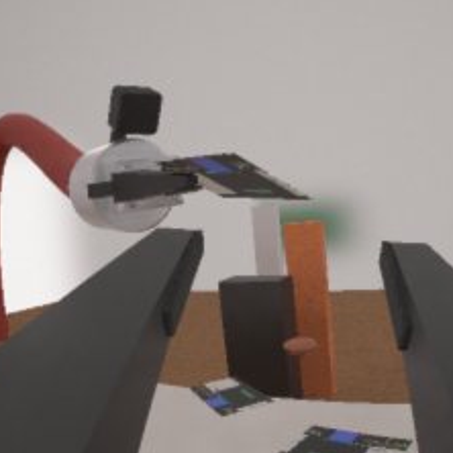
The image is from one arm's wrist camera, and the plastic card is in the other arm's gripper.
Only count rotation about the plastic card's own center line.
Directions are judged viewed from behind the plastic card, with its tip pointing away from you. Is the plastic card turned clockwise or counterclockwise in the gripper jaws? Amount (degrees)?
counterclockwise, 30 deg
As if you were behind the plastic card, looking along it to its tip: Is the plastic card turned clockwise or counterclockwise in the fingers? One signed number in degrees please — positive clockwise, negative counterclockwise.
-30
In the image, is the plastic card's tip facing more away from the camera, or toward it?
toward
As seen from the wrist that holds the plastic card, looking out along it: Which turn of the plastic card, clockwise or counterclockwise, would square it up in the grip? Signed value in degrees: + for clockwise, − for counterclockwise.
30
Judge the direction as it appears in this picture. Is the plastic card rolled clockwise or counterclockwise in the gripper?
clockwise
